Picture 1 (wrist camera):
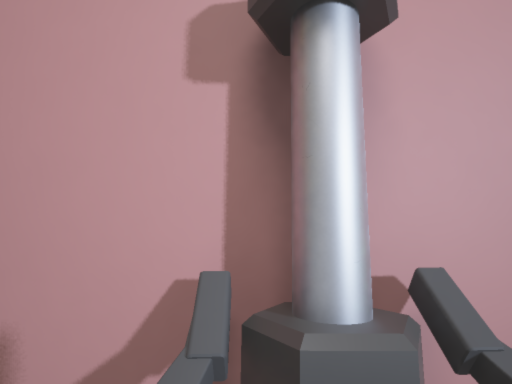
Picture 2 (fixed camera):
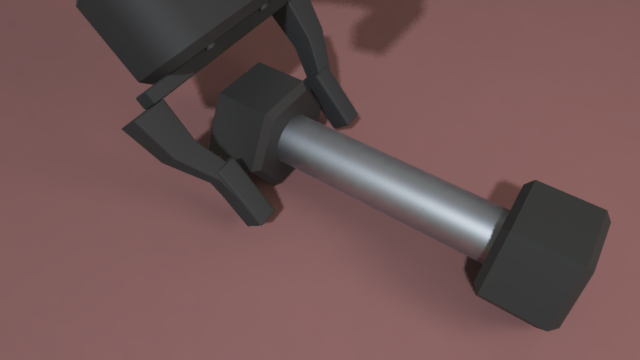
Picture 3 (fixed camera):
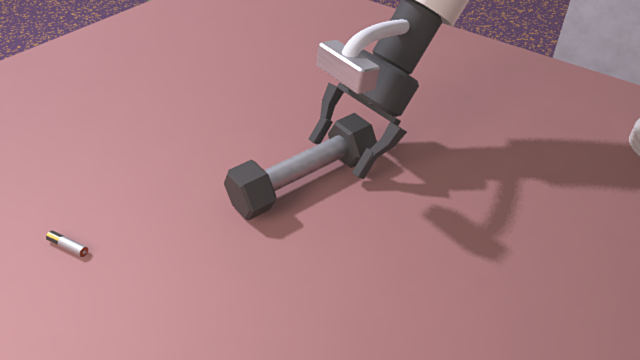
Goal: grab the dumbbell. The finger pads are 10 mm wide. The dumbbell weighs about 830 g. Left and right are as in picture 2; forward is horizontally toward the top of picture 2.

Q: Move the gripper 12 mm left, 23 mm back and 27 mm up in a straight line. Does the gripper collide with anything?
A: Yes
